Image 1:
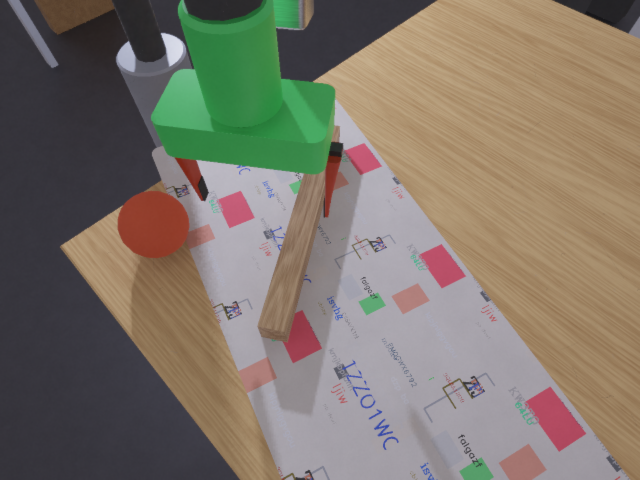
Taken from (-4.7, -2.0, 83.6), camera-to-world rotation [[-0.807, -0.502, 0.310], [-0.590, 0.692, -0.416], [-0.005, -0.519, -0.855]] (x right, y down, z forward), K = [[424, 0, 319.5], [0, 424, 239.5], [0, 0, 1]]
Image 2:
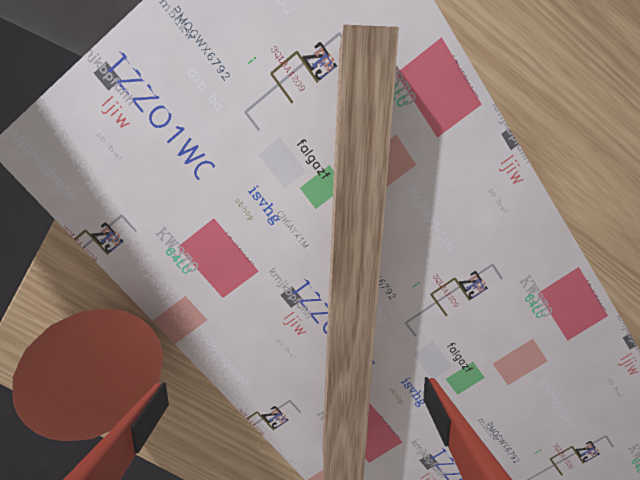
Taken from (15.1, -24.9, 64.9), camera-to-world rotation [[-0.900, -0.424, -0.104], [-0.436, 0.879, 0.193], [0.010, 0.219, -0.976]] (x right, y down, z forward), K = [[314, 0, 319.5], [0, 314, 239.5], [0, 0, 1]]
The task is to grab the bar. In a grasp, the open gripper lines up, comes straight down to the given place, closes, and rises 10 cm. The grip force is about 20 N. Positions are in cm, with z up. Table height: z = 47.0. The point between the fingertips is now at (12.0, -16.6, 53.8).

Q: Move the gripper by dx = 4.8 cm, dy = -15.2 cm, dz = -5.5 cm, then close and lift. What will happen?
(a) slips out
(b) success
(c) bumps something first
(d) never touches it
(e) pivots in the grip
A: d
